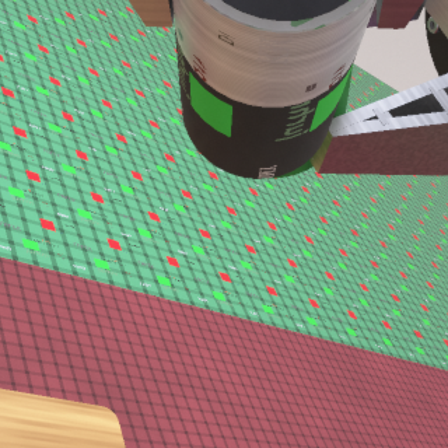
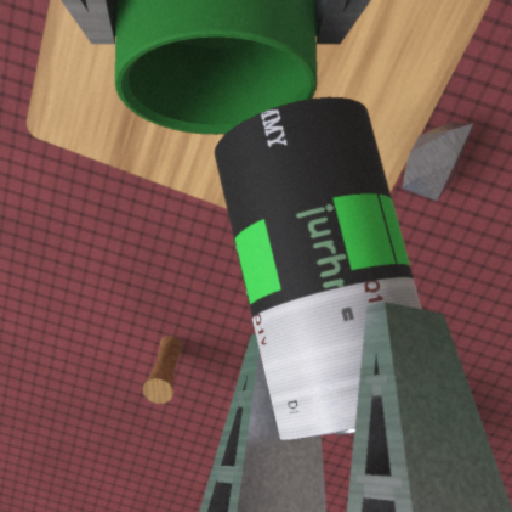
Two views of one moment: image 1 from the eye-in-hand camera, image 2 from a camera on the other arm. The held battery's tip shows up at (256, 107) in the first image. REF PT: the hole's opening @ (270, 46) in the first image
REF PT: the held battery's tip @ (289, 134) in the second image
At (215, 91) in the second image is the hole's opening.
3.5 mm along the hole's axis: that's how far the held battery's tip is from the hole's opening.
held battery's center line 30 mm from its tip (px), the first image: (266, 35)
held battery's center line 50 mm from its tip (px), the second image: (348, 367)
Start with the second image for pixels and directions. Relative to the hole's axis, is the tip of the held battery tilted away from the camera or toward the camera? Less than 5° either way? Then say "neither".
neither
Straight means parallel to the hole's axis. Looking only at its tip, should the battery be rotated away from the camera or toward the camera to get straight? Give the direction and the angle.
Away from the camera, 3°
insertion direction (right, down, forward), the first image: [0.01, 0.33, 0.95]
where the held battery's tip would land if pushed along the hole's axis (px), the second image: (289, 119)
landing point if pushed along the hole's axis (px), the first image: (257, 117)
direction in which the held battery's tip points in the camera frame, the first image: [-0.07, 0.12, 0.99]
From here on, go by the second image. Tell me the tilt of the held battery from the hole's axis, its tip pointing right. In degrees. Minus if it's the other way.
-12
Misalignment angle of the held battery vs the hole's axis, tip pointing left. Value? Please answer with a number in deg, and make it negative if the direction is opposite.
12
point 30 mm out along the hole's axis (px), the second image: (215, 240)
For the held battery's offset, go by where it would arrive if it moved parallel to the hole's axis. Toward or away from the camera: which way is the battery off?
Away from the camera
